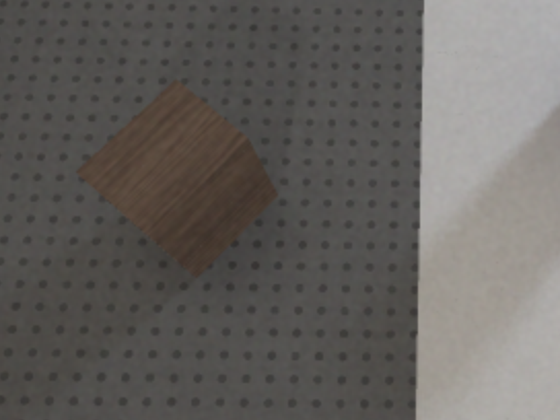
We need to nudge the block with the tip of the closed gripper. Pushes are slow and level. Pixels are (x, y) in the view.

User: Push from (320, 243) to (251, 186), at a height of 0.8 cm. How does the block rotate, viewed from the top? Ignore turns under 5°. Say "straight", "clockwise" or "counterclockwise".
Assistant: counterclockwise
